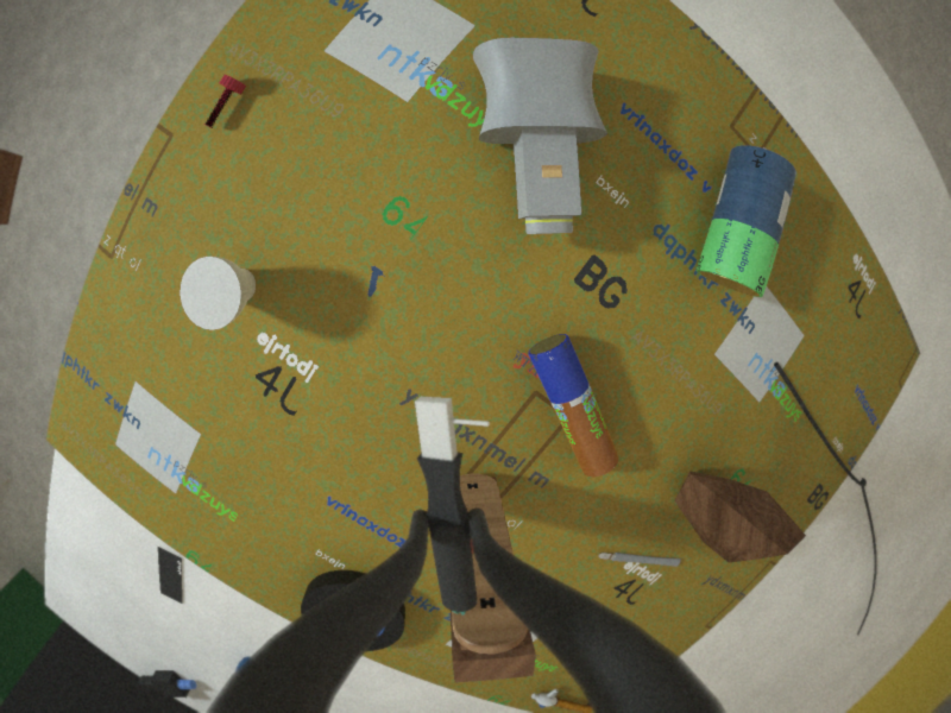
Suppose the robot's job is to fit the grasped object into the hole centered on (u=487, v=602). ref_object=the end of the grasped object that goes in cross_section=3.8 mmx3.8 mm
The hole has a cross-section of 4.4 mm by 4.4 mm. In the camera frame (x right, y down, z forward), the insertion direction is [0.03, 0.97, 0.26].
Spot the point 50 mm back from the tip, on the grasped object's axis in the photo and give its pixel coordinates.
(440, 462)
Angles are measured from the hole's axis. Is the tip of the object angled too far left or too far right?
Too far right
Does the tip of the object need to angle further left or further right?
Further left
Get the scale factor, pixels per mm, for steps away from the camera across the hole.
2.3
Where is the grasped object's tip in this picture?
(461, 612)
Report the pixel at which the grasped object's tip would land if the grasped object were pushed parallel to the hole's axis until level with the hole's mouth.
(462, 624)
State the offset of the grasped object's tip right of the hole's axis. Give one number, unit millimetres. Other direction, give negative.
-8
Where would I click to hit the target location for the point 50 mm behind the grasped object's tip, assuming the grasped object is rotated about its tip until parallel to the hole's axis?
(451, 460)
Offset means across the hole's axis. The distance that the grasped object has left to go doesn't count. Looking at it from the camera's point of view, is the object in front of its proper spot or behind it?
front
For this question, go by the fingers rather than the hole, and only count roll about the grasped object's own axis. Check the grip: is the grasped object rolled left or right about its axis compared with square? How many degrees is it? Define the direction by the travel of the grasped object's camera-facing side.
Can't tell exactly from this view: somewhere between 29 deg left and 3 deg right. I'd look again from closer, or from another side.
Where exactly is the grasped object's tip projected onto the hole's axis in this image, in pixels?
(487, 589)
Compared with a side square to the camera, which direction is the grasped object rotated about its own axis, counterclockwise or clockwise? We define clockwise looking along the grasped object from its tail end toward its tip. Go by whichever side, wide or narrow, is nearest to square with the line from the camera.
clockwise
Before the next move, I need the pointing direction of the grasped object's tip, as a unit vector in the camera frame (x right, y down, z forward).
[0.08, 0.96, 0.27]
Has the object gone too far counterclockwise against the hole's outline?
No
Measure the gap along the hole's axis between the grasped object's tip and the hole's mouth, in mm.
6 mm
